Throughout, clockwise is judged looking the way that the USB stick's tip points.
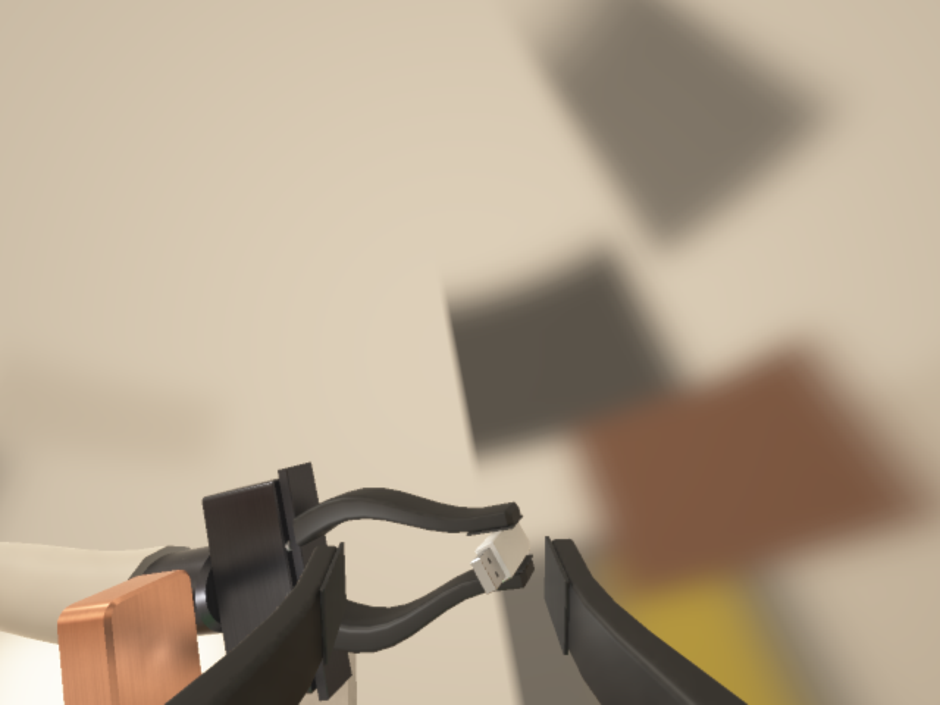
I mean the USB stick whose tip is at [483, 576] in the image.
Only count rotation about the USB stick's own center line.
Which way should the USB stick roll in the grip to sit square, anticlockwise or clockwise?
anticlockwise

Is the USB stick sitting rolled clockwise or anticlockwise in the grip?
clockwise
